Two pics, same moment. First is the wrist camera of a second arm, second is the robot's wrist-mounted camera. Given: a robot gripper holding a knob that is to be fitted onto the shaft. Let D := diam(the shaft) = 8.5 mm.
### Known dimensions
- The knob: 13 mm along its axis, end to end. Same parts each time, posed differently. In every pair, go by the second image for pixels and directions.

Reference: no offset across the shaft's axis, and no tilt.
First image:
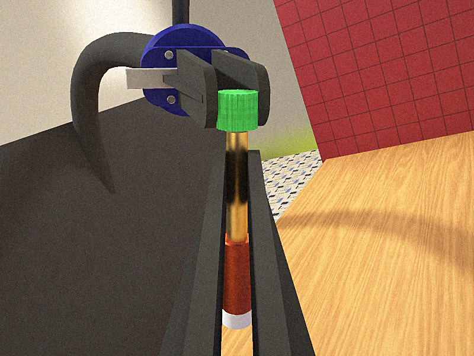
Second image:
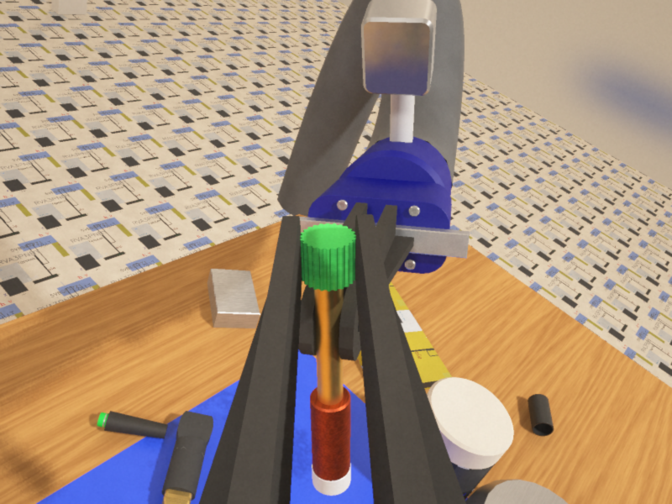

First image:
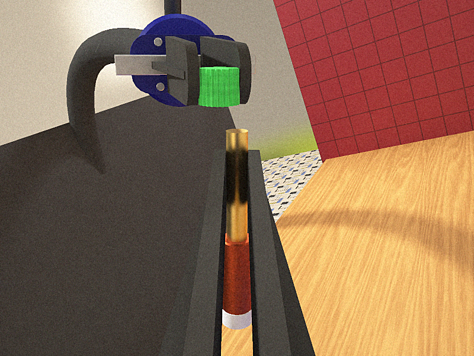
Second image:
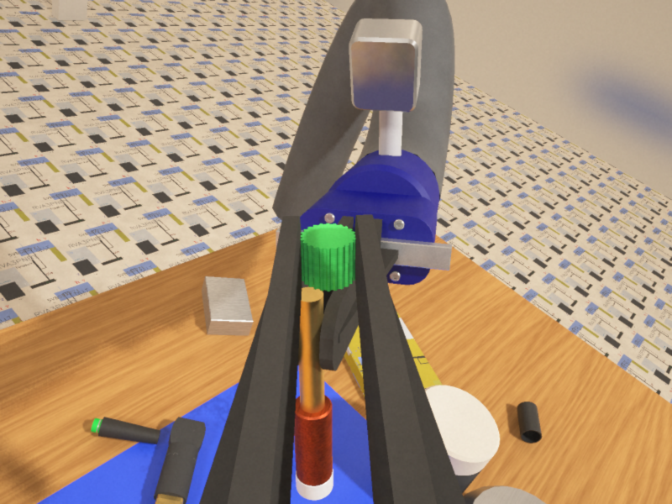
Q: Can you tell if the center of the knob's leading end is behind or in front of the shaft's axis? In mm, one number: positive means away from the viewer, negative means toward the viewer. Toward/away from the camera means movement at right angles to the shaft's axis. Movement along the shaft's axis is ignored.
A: -6
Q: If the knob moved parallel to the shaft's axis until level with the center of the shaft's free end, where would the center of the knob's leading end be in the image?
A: (328, 304)
